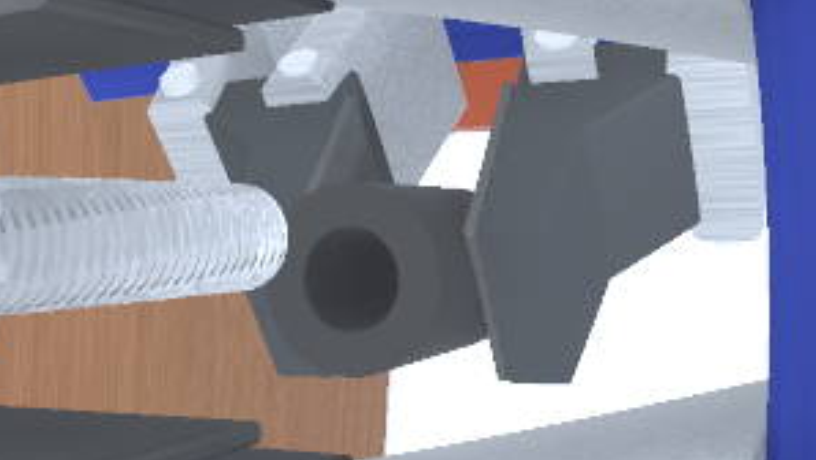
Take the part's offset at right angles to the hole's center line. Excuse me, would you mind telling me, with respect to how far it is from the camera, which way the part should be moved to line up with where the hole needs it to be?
Nearer the camera
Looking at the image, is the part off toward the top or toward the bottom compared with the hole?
It's off toward the top of the image.
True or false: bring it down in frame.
True
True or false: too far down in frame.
False
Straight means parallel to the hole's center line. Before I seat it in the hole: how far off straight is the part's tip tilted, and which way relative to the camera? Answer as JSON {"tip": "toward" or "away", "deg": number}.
{"tip": "toward", "deg": 2.2}
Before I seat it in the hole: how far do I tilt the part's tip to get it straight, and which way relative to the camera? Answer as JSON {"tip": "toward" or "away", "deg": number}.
{"tip": "away", "deg": 2.2}
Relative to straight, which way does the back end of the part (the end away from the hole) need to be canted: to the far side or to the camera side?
Camera side
